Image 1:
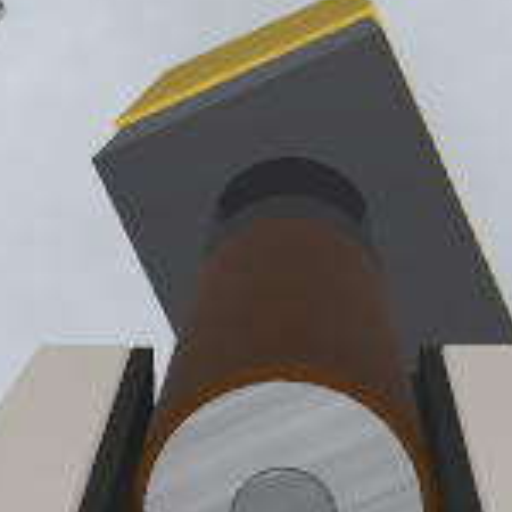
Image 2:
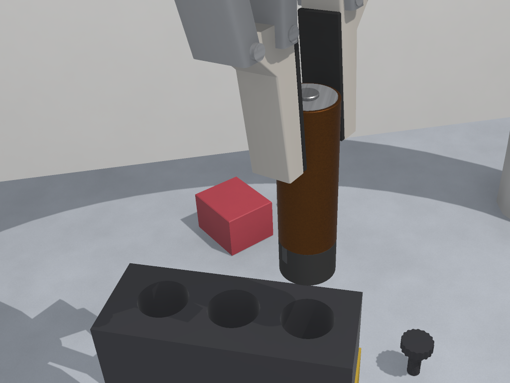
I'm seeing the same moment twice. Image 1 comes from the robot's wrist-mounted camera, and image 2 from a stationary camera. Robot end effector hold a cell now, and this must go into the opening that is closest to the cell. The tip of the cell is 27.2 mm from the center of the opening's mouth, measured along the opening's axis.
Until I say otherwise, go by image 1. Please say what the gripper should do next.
It's lined up and straight, so slide it straight in.
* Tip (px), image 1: [291, 287]
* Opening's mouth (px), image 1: [290, 241]
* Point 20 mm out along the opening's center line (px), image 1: [289, 274]
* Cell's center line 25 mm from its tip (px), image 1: [289, 345]
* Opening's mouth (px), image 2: [307, 318]
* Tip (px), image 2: [307, 267]
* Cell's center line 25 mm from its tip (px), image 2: [307, 213]
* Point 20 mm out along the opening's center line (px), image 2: [307, 280]
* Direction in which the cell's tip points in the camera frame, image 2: [0.05, 0.82, 0.57]
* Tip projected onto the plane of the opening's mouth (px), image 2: [307, 318]
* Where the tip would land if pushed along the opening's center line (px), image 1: [292, 240]
